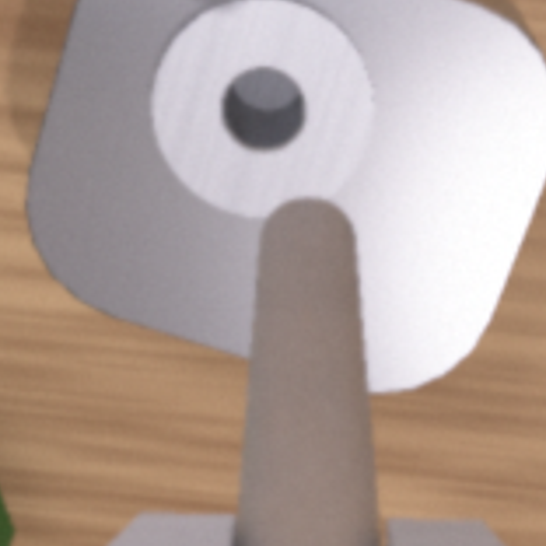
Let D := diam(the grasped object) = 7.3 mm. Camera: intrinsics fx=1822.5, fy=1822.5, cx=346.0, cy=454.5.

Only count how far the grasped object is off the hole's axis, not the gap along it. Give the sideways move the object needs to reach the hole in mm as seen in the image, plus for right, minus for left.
-4.4 mm

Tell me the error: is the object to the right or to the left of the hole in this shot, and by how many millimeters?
To the right, 4.4 millimeters

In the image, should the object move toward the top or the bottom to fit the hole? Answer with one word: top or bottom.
top

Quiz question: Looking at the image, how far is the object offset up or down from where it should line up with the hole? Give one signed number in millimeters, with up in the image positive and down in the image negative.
-1.0 mm
